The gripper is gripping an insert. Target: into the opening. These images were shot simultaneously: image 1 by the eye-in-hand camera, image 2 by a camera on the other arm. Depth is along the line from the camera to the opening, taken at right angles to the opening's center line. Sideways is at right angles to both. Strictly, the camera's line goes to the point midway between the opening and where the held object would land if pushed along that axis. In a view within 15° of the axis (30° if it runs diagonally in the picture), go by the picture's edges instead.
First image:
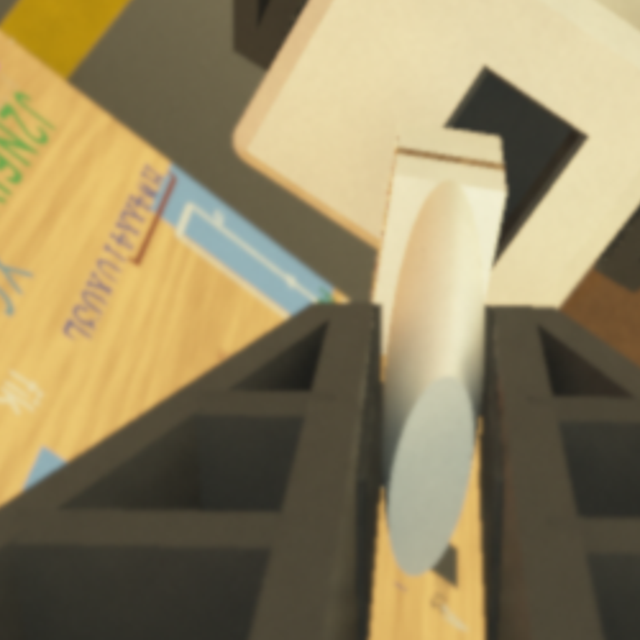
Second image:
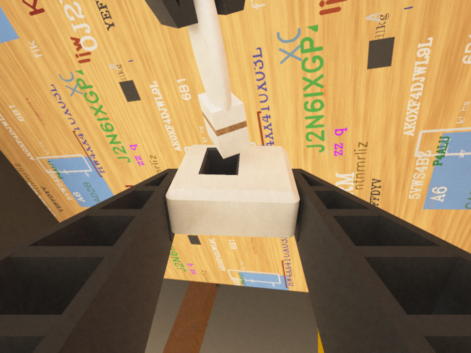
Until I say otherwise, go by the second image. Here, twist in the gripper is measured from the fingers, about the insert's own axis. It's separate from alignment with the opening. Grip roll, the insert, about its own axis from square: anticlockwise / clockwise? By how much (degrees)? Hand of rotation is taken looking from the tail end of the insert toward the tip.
clockwise, 8°
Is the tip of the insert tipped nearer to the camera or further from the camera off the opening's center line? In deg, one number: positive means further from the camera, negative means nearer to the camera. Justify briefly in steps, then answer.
If it were straight, the insert would be seen about 66° from end-on
It's seen about 59° from end-on
Its tail end leans 66 - 59 = 7° nearer to the camera, so its tip points further from the camera
Final answer: 7
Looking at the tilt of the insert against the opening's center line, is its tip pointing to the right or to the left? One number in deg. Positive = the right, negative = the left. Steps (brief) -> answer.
Tip at (228, 142)
30 mm back along its center line: (209, 56)
If it were straight, that would be at (227, 52)
The difference has a component of 17.6 px to the left
At about 3.34 px/mm, that's 17.6 / 3.34 = 5.3 mm
Its tail end leans asin(5.3 / 30) = 10° that way, so its tip points to the right
Final answer: 10
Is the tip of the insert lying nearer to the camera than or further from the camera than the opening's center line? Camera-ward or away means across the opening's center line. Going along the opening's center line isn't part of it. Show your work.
The second image: tip at (228, 142), opening at (221, 160)
The first image: tip at (435, 209), opening at (483, 177)
Let g be the gap along the axis, d the offset away from the second image's camera, and s the offset to the right in the second image
s ≈ 2.8 mm
In the second image it looks 6.1 mm out along the axis: 0.89 g + 0.46 d - 0.01 s = 6.1
In the first image it looks 5.2 mm out along the axis: 0.41 g + 0.91 d - 0.02 s = 5.2
Solving: g = 5.1 mm, d = 3.5 mm
Final answer: further
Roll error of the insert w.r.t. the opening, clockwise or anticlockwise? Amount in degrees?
anticlockwise, 22°
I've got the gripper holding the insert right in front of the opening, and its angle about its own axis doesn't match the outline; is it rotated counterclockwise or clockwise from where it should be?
It's rotated 22° counterclockwise from where it should be.
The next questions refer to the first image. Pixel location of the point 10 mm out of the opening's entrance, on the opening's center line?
(464, 213)
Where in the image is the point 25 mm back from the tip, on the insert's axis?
(433, 310)
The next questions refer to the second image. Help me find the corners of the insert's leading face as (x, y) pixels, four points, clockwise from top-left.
(209, 137), (233, 129), (249, 149), (223, 158)
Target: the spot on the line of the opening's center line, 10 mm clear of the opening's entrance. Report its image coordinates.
(220, 134)
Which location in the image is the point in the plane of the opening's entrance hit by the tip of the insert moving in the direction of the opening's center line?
(228, 155)
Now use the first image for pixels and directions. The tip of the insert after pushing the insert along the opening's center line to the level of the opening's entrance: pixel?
(445, 190)
